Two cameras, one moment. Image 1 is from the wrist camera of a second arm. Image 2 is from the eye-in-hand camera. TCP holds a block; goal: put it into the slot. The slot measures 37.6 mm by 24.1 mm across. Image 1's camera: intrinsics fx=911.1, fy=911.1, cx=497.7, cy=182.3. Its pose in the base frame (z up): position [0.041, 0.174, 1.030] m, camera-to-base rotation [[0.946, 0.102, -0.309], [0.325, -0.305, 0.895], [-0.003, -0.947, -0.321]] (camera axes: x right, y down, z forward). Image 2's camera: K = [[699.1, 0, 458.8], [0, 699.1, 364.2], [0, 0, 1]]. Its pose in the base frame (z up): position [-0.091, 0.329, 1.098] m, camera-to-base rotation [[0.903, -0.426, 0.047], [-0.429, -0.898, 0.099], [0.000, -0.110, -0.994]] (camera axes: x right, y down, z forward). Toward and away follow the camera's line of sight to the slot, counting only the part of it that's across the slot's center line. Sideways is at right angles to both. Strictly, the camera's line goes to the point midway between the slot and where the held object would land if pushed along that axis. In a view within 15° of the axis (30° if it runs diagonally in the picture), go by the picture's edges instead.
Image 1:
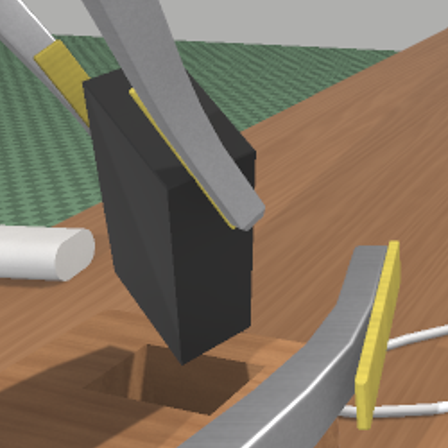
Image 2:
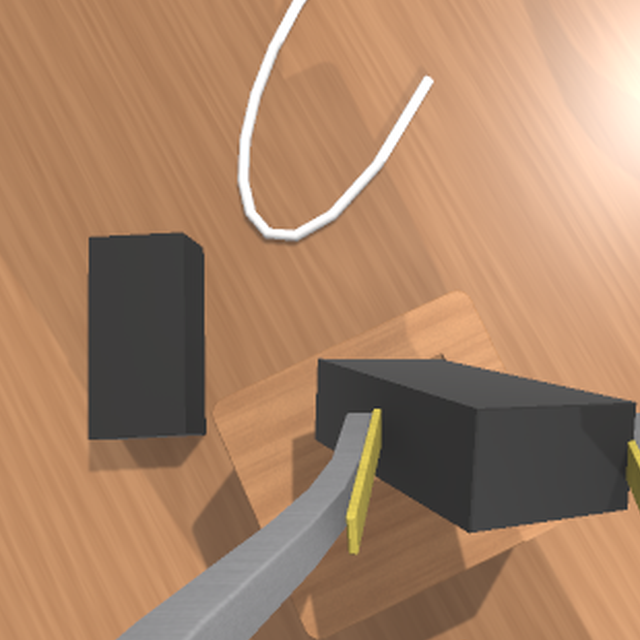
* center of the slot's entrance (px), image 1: (176, 377)
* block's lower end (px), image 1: (182, 300)
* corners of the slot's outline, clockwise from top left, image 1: (82, 388), (146, 343), (266, 366), (209, 415)
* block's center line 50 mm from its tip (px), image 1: (173, 176)
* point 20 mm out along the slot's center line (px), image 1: (166, 306)
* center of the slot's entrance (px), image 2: (398, 422)
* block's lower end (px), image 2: (379, 397)
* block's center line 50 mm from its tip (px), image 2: (493, 439)
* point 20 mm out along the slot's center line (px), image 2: (391, 419)
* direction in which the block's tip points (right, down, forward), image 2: [-0.51, -0.11, 0.85]
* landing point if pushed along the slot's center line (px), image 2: (387, 401)
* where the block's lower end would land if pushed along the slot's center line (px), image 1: (190, 365)
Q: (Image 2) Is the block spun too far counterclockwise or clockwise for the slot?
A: Clockwise
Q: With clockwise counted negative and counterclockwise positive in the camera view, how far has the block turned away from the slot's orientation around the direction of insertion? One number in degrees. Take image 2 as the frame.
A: -25°
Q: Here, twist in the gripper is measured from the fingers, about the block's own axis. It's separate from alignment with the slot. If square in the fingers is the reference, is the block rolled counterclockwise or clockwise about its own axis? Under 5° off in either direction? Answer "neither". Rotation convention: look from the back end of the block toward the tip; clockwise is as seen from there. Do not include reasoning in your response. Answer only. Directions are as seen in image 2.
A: neither
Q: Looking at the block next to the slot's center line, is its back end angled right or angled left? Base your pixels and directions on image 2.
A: right
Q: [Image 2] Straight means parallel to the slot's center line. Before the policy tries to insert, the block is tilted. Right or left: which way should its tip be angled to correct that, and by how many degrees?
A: Right, 31 degrees
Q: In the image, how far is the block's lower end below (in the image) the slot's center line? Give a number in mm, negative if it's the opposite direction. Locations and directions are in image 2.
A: -5.5
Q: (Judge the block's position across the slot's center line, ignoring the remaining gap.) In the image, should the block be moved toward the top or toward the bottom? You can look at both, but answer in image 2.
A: Bottom
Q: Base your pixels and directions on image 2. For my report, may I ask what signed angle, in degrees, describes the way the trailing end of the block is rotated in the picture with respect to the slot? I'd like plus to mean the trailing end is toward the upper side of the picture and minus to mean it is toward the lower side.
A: -12°
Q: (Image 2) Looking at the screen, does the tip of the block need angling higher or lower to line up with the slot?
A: Lower
